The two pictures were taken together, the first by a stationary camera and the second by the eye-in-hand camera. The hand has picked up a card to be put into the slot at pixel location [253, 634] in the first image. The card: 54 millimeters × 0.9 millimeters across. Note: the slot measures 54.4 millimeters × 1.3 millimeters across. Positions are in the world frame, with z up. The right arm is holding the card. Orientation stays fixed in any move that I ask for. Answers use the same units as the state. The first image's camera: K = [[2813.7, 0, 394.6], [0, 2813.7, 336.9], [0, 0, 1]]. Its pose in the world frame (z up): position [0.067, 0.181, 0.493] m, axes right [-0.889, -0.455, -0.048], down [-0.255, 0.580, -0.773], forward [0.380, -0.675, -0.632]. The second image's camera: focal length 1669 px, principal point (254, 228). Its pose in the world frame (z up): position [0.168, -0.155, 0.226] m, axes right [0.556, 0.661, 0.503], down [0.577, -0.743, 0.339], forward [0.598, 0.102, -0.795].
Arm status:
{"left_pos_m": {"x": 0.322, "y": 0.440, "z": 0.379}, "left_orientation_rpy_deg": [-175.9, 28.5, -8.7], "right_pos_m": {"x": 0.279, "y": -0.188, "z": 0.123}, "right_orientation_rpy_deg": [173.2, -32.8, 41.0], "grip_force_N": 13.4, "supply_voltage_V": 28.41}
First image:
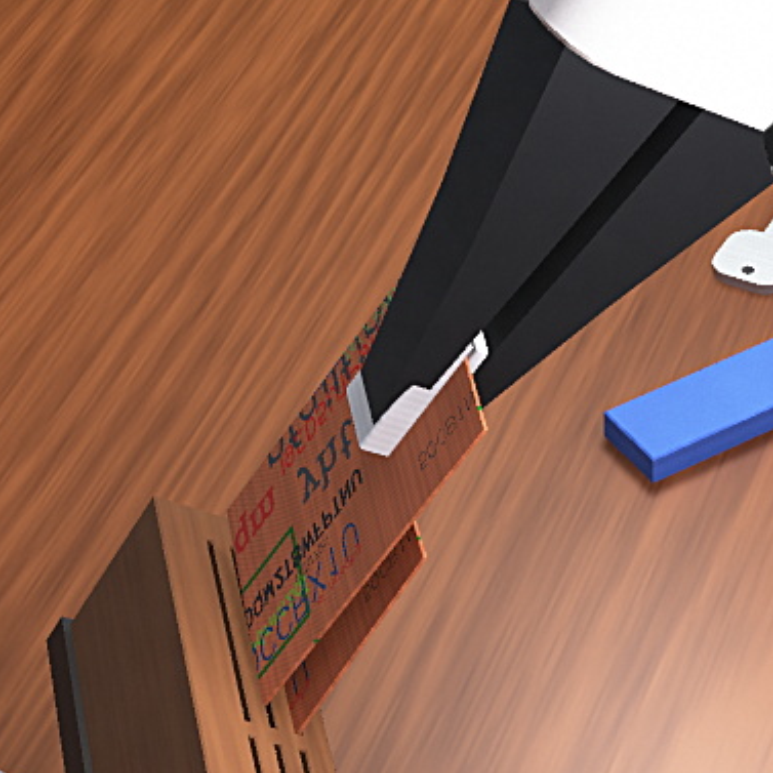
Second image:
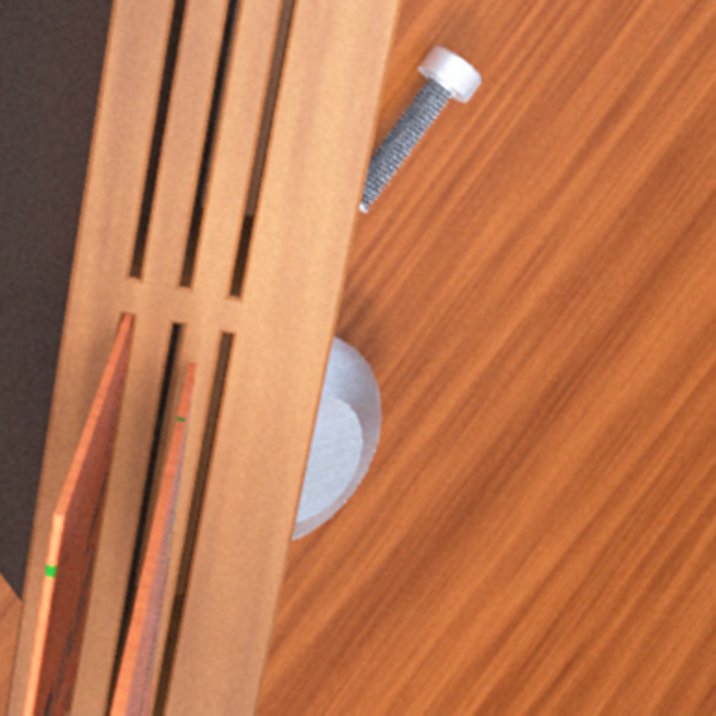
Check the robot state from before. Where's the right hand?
{"x": 0.279, "y": -0.188, "z": 0.123}
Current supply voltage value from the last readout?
28.41 V
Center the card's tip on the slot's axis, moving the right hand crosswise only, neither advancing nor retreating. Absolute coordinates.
{"x": 0.275, "y": -0.187, "z": 0.121}
